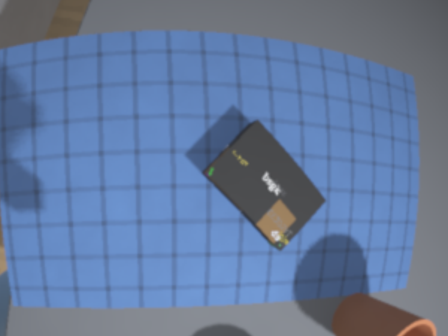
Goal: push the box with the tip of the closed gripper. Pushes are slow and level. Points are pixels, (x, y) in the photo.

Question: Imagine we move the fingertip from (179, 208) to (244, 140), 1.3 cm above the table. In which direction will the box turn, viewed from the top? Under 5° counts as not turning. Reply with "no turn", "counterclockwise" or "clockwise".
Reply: clockwise
